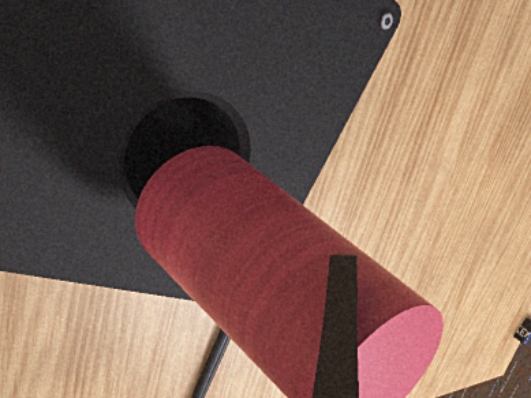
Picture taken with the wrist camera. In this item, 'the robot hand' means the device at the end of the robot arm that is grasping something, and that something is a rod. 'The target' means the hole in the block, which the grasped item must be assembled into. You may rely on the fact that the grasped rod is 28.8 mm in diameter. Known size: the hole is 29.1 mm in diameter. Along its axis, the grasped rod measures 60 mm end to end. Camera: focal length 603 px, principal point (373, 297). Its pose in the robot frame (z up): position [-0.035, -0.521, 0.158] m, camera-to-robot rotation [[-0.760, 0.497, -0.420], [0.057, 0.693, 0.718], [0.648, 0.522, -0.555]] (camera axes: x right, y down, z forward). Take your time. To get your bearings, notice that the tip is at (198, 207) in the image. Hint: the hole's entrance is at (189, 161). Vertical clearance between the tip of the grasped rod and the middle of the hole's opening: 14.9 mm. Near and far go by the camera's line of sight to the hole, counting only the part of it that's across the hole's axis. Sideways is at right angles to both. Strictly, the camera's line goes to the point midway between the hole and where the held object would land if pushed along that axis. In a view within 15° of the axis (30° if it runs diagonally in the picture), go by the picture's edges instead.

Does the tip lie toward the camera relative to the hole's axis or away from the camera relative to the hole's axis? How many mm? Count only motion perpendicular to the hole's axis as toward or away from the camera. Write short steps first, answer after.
Tip at (198, 207), hole at (189, 161)
Gap along the axis ≈ 14.9 mm
Pushed straight in, it lands at (166, 179)
Its miss has a component of 5.1 px toward the camera
Scale that way ≈ 3.74 px/mm
Offset = 5.1 / 3.74 = 1.4 mm
So: toward, 1.4 mm
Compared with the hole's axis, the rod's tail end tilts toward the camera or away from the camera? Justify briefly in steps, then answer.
If it were straight, the rod would be seen about 39° from end-on
It's seen about 43° from end-on
Its tail end leans 43 - 39 = 4° away from the camera, so its tip points toward the camera
So: away
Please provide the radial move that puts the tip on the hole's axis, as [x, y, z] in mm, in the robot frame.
[-6.5, -1.8, 0.0]
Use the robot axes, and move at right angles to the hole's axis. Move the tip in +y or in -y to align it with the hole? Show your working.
Move down in the image ≈ -6.6 mm, along [0.89, 0.45, 0.00]
Move away from the camera ≈ 1.4 mm, along [-0.45, 0.89, 0.00]
y: -6.6 × 0.45 + 1.4 × 0.89 = -1.7 mm
So: -y
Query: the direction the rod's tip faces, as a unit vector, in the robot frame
[0.03, -0.07, -1.00]
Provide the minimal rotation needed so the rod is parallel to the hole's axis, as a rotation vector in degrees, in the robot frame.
[4, 2, 0]
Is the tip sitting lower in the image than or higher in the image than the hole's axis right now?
lower
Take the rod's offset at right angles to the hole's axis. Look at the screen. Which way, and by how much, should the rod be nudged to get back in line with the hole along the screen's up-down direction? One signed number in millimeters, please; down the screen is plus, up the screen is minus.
-6.6 mm
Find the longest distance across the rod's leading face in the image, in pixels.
132 px
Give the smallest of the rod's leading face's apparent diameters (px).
101 px
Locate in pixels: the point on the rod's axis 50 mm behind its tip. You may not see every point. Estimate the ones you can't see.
(348, 342)
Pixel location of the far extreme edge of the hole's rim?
(226, 194)
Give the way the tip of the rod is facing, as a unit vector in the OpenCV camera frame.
[-0.68, -0.55, 0.49]
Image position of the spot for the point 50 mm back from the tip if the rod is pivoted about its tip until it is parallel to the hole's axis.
(339, 334)
